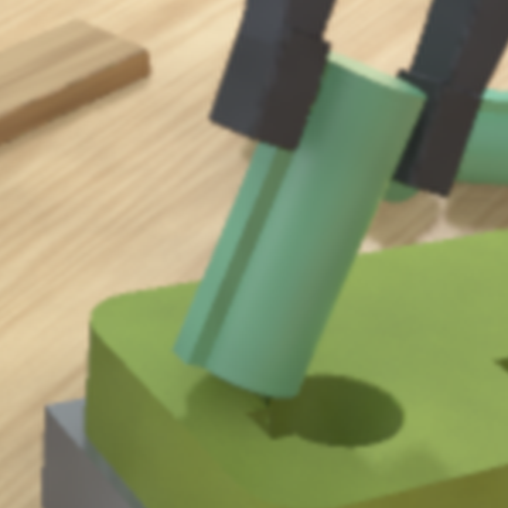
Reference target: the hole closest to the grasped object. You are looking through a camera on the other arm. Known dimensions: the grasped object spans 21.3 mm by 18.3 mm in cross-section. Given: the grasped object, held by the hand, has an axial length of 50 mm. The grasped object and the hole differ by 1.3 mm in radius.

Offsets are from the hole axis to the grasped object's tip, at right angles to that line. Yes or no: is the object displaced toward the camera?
No
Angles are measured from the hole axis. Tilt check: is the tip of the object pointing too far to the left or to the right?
left
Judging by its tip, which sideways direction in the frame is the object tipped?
Left
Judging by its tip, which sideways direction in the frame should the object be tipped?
Right
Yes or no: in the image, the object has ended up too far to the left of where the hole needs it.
Yes
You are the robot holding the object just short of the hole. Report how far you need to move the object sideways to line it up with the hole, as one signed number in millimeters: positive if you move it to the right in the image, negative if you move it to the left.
+15.0 mm
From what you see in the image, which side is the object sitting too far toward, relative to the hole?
The left
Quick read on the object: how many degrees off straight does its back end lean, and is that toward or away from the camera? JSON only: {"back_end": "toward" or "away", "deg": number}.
{"back_end": "away", "deg": 14}
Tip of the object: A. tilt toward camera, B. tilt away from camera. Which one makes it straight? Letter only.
B
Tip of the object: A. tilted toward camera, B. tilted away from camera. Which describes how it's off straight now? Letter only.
A
